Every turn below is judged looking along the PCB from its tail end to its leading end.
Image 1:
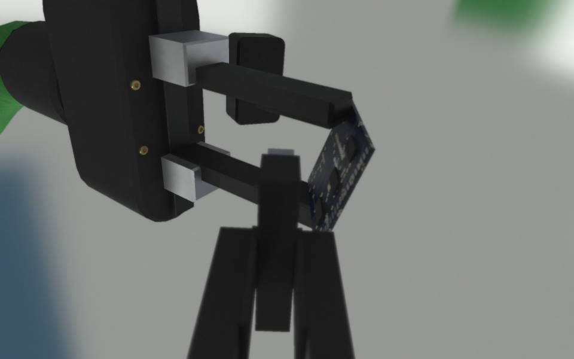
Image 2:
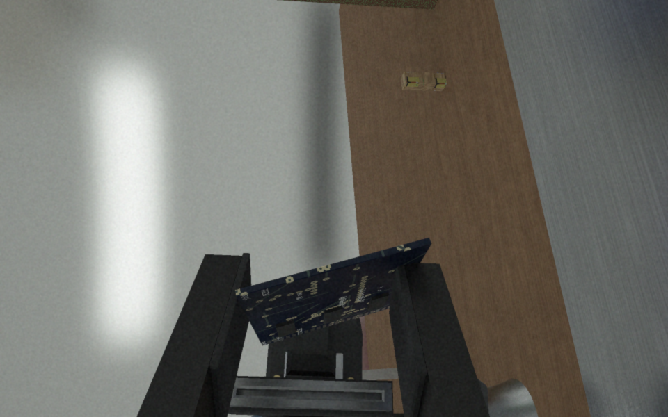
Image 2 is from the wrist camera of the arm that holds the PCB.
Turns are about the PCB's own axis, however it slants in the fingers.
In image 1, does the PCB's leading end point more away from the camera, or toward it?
Toward
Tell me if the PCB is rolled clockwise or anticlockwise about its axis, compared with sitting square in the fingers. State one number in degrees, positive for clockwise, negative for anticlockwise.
-18.4
